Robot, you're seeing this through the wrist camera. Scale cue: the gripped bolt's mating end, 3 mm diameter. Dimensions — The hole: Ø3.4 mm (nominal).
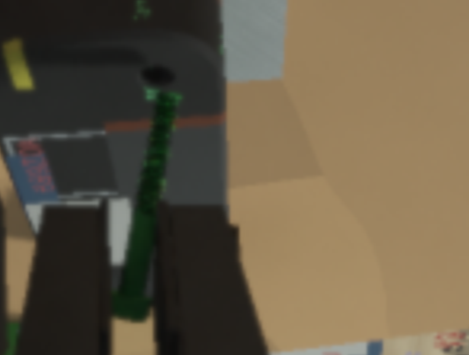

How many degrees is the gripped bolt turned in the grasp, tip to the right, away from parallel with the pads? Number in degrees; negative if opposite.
10

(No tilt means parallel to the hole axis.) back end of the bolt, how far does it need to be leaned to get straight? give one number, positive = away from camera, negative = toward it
-32°

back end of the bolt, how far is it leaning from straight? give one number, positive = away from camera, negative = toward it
+32°

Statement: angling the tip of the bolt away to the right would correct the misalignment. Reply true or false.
false
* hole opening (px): [155, 76]
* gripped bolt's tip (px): [167, 93]
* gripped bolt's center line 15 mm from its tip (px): [141, 235]
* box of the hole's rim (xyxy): [140, 67, 171, 85]
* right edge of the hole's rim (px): [172, 76]
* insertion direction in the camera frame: [0.00, -0.91, 0.42]
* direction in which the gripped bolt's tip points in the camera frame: [0.17, -0.98, -0.13]
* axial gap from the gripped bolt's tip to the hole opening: 3 mm
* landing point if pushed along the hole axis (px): [166, 66]
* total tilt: 34°
